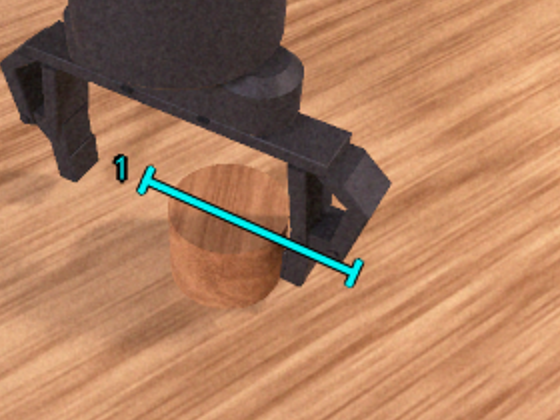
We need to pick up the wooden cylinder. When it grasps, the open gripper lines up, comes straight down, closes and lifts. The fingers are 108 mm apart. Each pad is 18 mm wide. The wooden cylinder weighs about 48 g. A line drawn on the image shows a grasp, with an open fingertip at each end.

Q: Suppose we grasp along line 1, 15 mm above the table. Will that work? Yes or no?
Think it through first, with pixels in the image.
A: Open fingertips: (146, 180) and (354, 273)
Way in: clear.
The fingers overlap it by 24 mm from their tips.
Width at the pads: 49 mm
Once gripped, the pads press on it about 15° from head-on.
Weight: about 48 g
Center of mass: (227, 236), 14 mm horizontally from the middle of where it's gripped
The pads can hold that.
Answer: Yes
